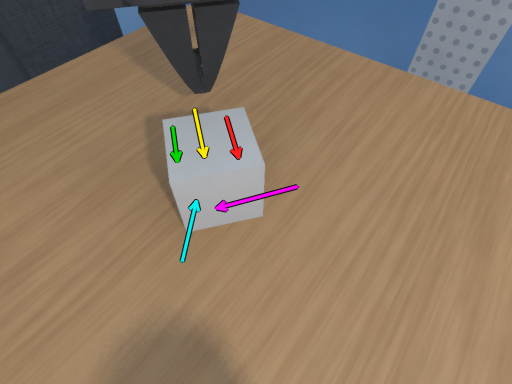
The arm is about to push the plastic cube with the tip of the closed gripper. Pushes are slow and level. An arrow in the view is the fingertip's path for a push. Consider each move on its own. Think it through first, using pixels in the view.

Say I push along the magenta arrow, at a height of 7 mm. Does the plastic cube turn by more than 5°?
Center of mass: [215, 170]
Path: [296, 186] to [217, 208]
Looking along the push, its line passes 17 mm left of the center of mass.
Pushing on the left turns it clockwise.
Answer: Yes.

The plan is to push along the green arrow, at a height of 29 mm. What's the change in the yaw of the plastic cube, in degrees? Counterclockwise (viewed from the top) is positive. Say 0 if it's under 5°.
Center of mass: [215, 170]
Path: [172, 127] to [177, 160]
Looking along the push, its line passes 23 mm right of the center of mass.
Pushing on the right turns it counterclockwise.
Answer: 14
